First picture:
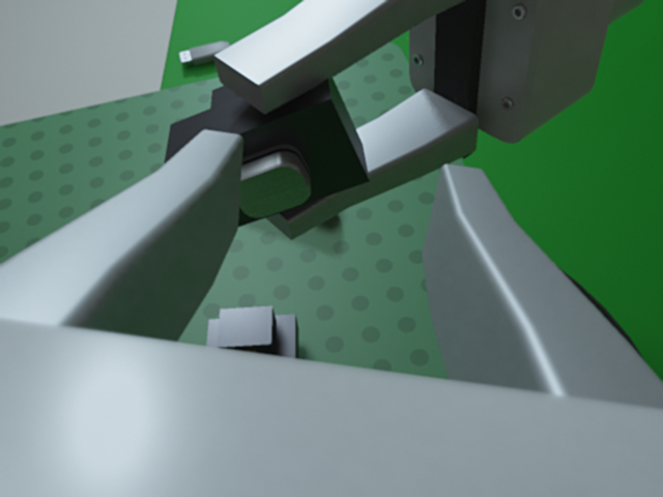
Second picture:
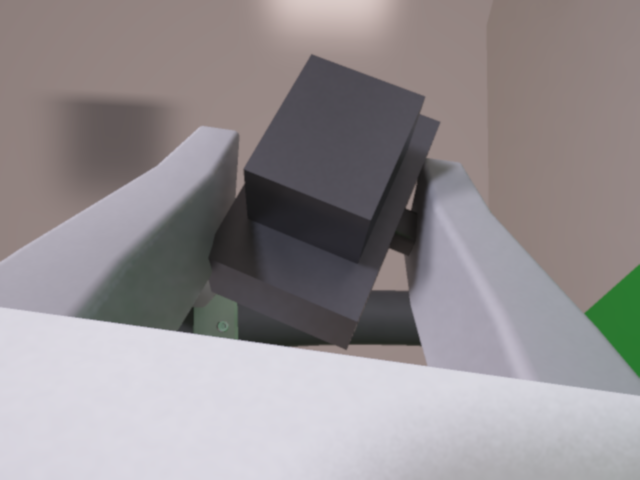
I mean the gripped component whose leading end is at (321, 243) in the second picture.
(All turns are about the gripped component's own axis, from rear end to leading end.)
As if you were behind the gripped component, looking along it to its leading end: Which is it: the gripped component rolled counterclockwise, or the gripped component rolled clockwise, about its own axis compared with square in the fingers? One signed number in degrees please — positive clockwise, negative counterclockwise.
16
